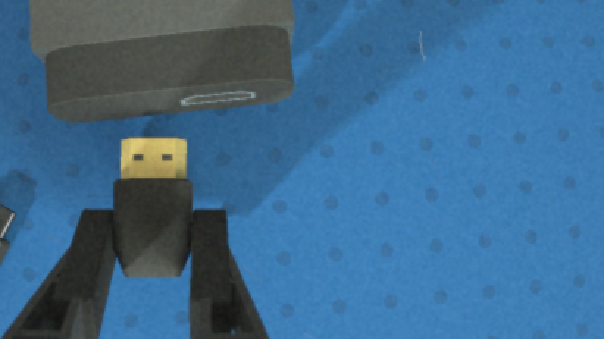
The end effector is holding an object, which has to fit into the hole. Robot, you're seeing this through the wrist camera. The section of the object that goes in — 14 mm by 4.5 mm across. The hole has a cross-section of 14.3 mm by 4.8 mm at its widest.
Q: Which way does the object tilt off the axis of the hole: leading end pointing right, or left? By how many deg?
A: Right, 5°
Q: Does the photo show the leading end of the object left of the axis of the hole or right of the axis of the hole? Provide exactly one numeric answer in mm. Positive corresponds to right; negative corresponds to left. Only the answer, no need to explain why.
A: -14.4
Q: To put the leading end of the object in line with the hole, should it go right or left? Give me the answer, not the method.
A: Right
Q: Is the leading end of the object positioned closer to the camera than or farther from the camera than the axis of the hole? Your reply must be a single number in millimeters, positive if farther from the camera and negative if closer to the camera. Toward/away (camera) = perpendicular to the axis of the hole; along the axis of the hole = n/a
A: 4.1
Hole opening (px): [217, 97]
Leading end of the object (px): [153, 139]
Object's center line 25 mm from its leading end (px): [152, 255]
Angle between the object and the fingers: 59°
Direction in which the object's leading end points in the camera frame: [0.00, -0.99, 0.12]
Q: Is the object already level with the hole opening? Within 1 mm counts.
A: No
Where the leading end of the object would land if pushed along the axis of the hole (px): [151, 108]
